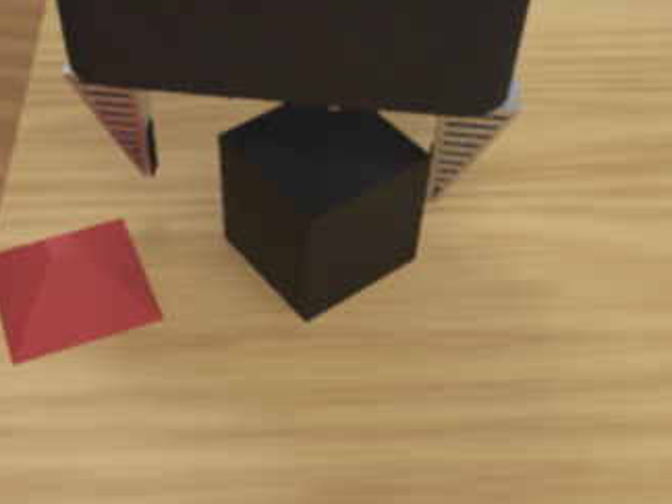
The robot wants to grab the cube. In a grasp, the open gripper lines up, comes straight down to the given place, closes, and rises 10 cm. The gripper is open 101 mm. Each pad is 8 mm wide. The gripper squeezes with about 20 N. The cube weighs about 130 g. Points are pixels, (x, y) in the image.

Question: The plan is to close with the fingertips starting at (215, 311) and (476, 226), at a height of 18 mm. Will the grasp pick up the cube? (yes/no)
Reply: no
